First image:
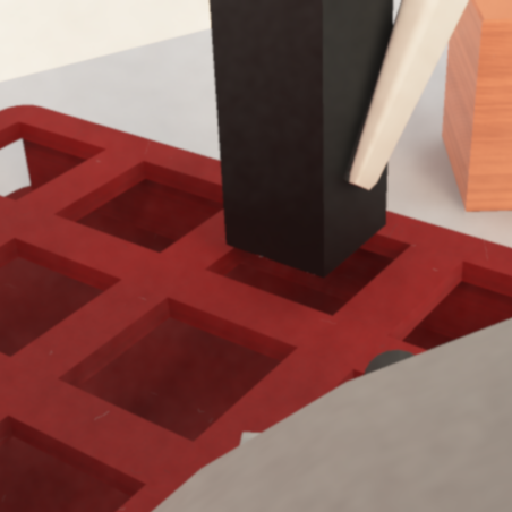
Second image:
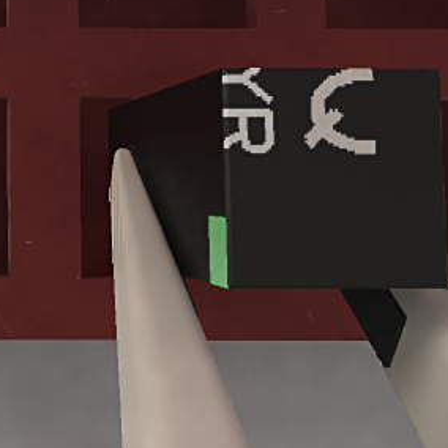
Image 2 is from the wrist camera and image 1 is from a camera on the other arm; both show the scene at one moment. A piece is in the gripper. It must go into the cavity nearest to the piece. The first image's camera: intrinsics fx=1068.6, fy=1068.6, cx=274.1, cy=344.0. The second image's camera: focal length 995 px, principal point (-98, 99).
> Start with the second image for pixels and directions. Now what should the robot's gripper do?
It's lined up and straight, so guide it straight in.
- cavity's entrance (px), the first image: (309, 256)
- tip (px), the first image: (306, 236)
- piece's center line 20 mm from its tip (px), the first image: (305, 147)
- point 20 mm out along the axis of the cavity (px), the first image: (308, 170)
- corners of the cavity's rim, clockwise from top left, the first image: (204, 269), (289, 206), (411, 244), (332, 315)
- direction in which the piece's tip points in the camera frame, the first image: [0.03, 0.80, 0.60]
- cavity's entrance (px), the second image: (170, 187)
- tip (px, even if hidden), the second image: (179, 180)
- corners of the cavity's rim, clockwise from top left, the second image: (79, 96), (259, 97), (263, 278), (81, 278)
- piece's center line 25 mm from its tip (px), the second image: (229, 179)
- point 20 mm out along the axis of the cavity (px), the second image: (207, 187)
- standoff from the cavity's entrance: 5.6 mm
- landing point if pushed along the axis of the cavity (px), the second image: (170, 180)
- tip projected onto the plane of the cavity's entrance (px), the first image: (307, 259)

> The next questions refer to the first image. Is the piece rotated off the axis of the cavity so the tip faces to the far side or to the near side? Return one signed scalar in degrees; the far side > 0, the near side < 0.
0.3
